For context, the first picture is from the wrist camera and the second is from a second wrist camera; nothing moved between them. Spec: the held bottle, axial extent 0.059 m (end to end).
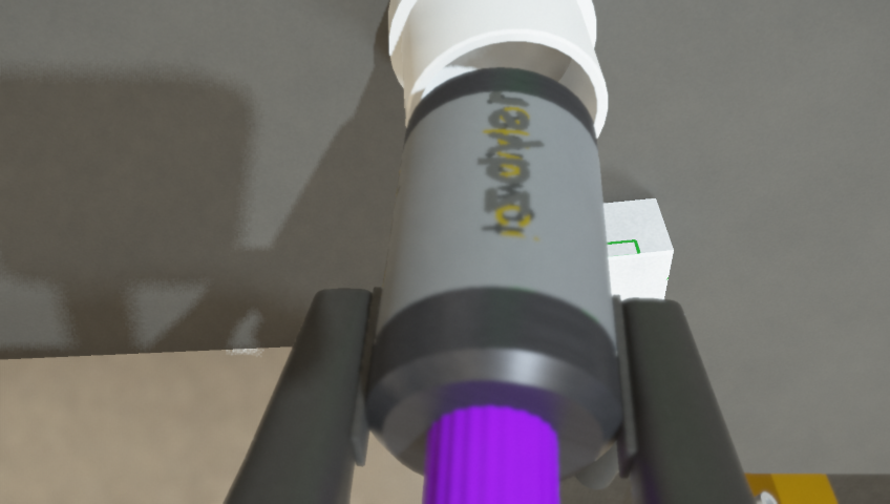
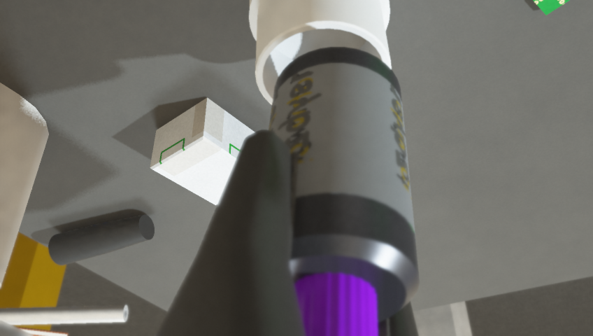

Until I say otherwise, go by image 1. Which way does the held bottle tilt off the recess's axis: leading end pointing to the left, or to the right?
right

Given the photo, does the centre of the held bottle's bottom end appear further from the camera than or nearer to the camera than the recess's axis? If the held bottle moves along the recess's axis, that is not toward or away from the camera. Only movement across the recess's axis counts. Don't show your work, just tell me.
nearer

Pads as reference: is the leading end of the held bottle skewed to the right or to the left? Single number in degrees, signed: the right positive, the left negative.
0

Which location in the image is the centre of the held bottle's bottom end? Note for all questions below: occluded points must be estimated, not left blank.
(500, 137)

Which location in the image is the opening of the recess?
(507, 119)

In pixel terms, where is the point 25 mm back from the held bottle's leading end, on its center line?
(496, 276)

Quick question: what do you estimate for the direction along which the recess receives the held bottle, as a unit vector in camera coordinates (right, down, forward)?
[-0.07, -0.73, 0.68]

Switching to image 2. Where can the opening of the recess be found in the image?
(323, 76)

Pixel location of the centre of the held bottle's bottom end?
(336, 93)

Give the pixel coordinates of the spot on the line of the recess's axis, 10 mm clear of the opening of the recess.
(325, 110)

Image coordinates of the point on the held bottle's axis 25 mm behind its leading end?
(334, 185)

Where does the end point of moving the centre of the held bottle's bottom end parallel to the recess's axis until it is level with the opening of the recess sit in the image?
(334, 62)

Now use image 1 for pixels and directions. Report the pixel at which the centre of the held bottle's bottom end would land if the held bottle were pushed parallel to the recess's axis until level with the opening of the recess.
(493, 96)

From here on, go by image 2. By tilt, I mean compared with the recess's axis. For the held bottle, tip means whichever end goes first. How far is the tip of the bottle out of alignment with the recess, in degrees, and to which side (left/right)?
4 degrees, right

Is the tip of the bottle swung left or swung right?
It's swung right.
